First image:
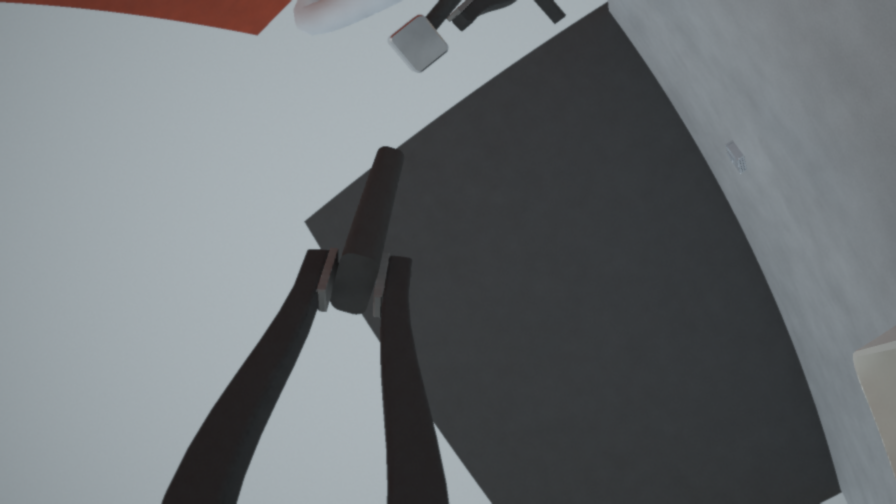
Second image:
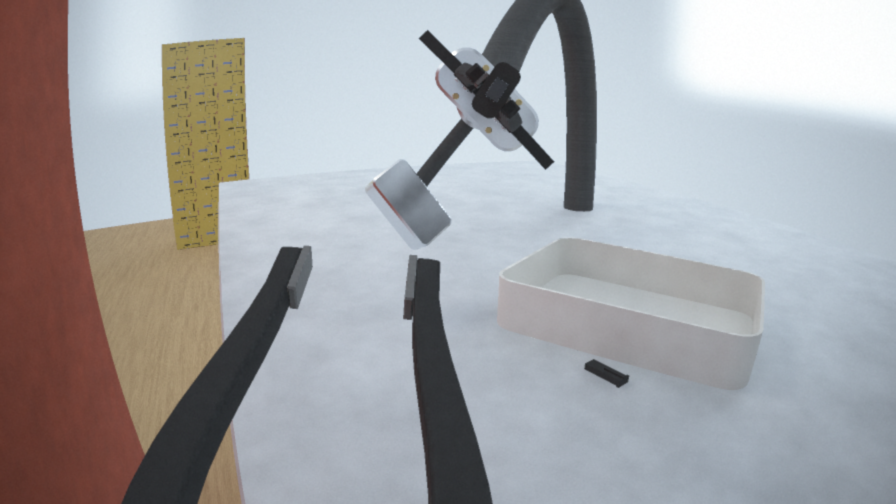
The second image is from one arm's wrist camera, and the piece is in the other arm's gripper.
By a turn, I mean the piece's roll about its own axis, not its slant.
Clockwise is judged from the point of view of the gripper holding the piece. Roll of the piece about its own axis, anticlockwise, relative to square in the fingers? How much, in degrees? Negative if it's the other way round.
-13

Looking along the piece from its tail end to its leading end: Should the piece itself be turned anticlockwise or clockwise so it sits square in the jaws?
Anticlockwise

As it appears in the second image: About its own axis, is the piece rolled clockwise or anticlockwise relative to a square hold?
Anticlockwise

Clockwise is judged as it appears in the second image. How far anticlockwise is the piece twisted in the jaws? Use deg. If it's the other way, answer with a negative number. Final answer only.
13
